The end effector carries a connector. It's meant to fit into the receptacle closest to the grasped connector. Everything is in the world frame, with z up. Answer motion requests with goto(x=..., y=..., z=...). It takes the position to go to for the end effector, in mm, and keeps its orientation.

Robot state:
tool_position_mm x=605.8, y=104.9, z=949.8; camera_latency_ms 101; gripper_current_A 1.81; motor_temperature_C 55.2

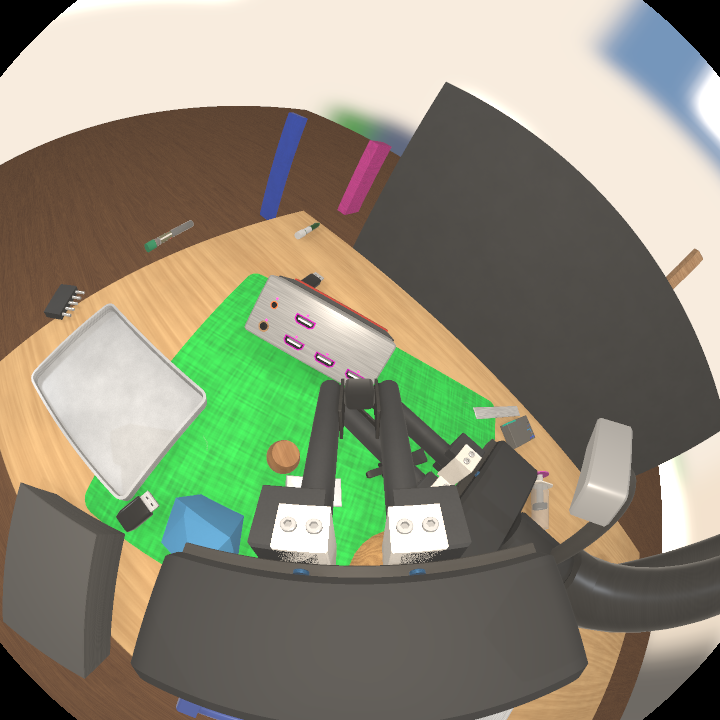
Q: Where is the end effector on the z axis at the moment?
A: 949.8
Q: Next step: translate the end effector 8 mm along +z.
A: goto(x=605.8, y=104.9, z=957.8)
